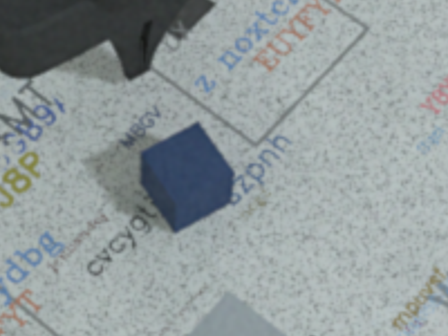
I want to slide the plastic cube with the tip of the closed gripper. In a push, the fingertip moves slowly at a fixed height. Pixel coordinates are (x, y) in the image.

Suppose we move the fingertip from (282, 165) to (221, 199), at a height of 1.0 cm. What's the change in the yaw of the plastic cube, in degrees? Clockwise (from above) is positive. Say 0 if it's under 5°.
28
